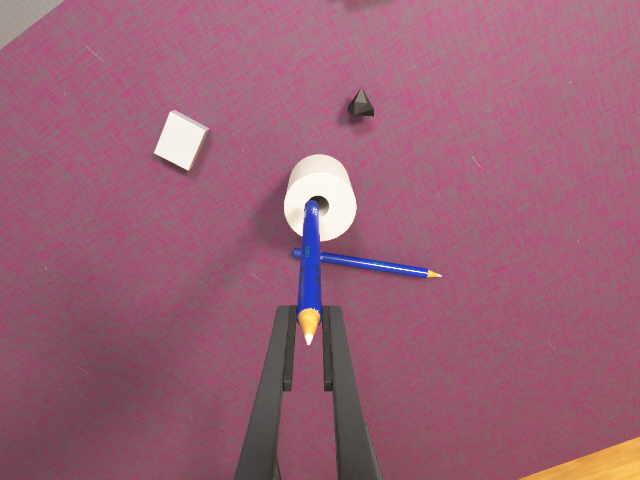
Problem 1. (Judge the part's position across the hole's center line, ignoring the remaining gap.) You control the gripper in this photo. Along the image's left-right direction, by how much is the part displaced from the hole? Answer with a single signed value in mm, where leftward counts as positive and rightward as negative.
+4 mm
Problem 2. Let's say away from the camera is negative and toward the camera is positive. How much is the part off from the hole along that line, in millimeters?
+6 mm
